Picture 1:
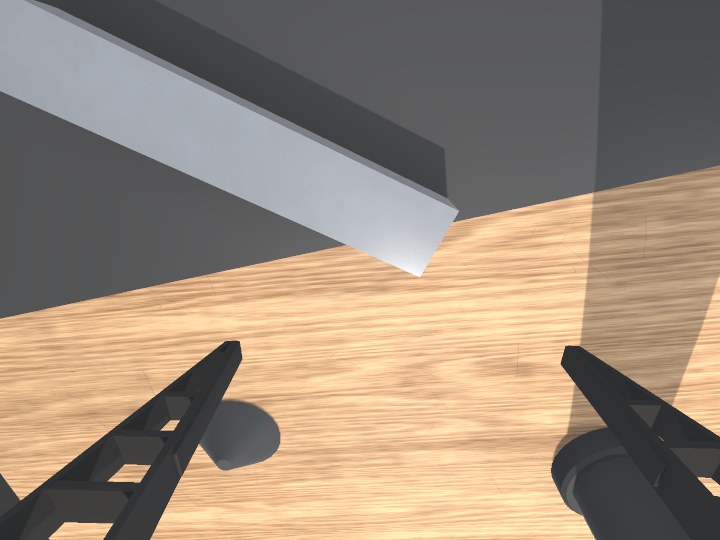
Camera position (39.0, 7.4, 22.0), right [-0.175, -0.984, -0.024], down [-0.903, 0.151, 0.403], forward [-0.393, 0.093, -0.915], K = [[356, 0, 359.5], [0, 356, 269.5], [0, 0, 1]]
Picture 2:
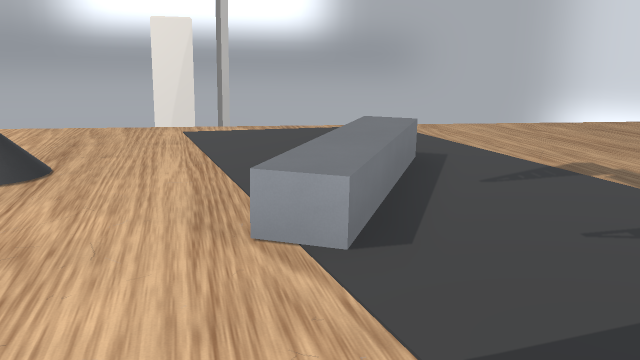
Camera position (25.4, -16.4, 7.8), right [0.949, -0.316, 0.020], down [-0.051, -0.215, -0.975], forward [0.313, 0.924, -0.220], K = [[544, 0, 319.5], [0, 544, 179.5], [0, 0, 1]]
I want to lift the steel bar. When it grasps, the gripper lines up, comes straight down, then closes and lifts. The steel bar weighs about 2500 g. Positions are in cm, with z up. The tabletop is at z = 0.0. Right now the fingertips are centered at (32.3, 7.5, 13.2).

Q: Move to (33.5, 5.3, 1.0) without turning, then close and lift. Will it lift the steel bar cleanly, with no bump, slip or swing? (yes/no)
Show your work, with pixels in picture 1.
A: Open fingertips: (338, 204) and (500, 205)
Their height above the table: 1.0 cm
Way in: a finger hits the steel bar at (334, 218).
Answer: no

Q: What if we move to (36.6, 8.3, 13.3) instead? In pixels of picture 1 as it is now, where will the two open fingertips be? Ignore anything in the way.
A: (160, 220) and (538, 222)

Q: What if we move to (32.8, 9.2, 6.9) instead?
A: (249, 263) and (457, 265)
